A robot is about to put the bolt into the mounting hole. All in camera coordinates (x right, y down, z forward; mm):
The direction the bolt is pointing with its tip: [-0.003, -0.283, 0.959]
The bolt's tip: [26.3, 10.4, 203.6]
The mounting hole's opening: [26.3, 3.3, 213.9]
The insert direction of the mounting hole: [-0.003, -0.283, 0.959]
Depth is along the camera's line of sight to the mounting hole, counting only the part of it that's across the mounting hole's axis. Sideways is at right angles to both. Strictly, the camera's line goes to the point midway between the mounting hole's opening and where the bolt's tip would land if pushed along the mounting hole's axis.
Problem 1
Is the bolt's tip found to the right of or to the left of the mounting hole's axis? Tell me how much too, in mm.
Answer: 1.4 mm left

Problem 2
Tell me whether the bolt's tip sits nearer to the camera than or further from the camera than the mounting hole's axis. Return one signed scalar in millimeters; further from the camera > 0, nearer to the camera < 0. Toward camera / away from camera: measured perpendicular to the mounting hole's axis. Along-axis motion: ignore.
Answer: 3.6

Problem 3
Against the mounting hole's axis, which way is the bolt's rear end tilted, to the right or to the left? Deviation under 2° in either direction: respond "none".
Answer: none

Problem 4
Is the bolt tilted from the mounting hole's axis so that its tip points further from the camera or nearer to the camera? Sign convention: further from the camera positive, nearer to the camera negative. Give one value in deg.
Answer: 0
